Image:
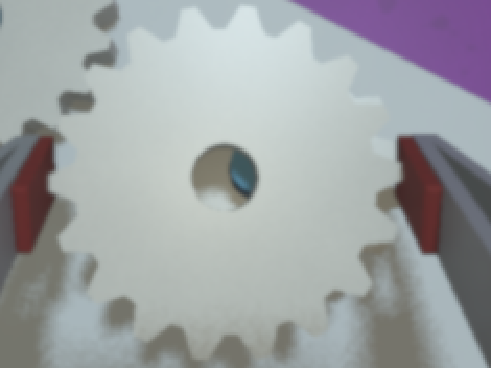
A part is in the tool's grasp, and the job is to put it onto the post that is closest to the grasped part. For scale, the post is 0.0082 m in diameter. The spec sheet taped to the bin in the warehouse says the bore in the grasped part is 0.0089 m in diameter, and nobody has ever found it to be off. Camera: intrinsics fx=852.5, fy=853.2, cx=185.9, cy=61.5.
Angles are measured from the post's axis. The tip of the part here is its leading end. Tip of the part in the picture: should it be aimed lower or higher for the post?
lower
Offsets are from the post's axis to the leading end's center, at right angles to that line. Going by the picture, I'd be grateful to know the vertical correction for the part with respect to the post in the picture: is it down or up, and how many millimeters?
Up, 2 mm
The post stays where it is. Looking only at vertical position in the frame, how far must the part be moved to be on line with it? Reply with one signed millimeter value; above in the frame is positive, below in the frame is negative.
+2 mm
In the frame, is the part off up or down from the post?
down
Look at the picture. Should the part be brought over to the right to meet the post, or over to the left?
right
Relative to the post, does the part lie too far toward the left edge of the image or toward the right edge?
It lies too far toward the left edge.
